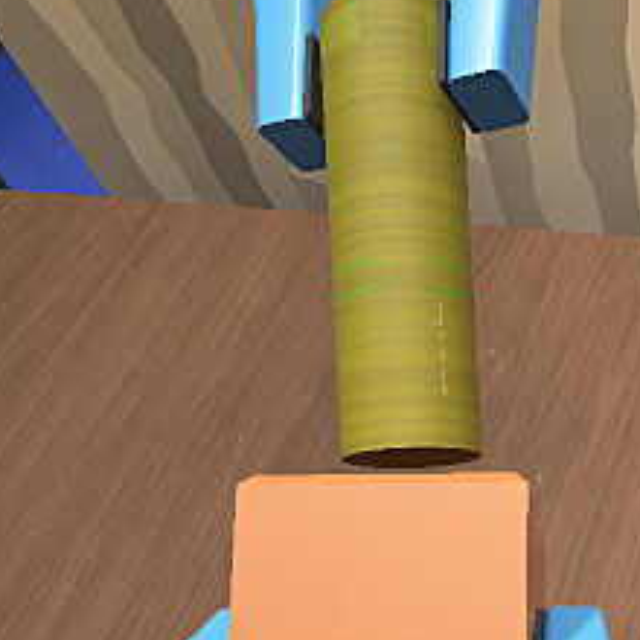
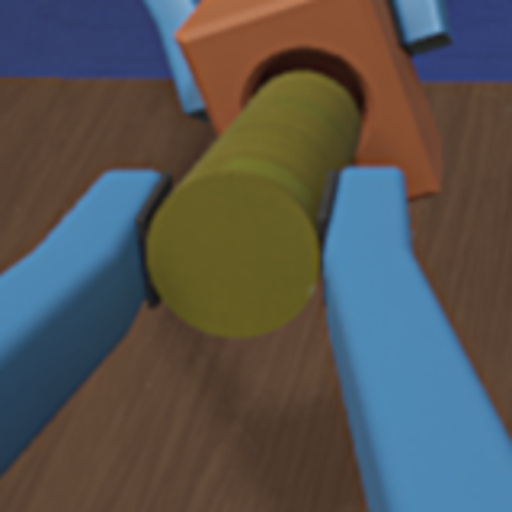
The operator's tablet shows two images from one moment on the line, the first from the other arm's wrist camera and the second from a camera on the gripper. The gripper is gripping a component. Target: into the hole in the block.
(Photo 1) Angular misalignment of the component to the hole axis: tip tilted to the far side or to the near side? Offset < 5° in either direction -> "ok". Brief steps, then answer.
Tip at (412, 458)
50 mm back along its center line: (397, 174)
If it were straight, that would be at (418, 193)
The difference has a component of 20.0 px to the near side
At about 3.15 px/mm, that's 20.0 / 3.15 = 6.3 mm
Its rear end leans asin(6.3 / 50) = 7° that way, so its tip points to the far side
=> Far side
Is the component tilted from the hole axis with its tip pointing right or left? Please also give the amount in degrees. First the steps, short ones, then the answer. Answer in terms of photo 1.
Tip at (412, 458)
50 mm back along its center line: (397, 174)
If it were straight, that would be at (418, 193)
The difference has a component of 21.0 px left
At about 5.68 px/mm, that's 21.0 / 5.68 = 3.7 mm
Its rear end leans asin(3.7 / 50) = 4° that way, so its tip points right
=> 4° right
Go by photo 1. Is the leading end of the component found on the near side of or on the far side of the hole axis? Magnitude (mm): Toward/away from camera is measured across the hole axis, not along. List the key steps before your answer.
Photo 1: tip at (412, 458), hole at (412, 509)
Photo 2: tip at (303, 128), hole at (307, 111)
Let g be the gap along the axis, d the offset away from photo 1's camera, and s the offset to the right in photo 1
s ≈ -0.1 mm
In photo 1 it looks 8.9 mm out along the axis: 0.97 g - 0.22 d = 8.9
In photo 2 it looks 0.4 mm across the axis (right is positive): 0.76 d - 0.65 s = 0.4
Solving: g = 9.3 mm, d = 0.4 mm
=> 0.4 mm to the far side
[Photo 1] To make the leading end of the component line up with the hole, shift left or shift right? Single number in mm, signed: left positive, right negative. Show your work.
Tip at (412, 458), hole at (412, 509)
Gap along the axis ≈ 9.2 mm
Pushed straight in, it lands at (411, 510)
Its miss has a component of 0.5 px left
Scale that way ≈ 5.86 px/mm
Offset = 0.5 / 5.86 = 0.1 mm
=> -0.1
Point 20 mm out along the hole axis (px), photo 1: (414, 398)
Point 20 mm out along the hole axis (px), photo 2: (295, 147)
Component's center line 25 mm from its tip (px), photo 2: (286, 160)
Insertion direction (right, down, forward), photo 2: [0.04, -0.38, 0.93]
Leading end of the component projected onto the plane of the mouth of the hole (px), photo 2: (308, 112)
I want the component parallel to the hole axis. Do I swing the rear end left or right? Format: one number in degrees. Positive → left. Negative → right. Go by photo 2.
-3
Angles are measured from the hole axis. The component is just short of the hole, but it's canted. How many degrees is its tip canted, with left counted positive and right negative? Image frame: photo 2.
-3°
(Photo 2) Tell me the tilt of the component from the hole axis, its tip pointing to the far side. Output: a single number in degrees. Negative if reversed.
8
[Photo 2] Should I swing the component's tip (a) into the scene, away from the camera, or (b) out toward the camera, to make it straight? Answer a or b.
b
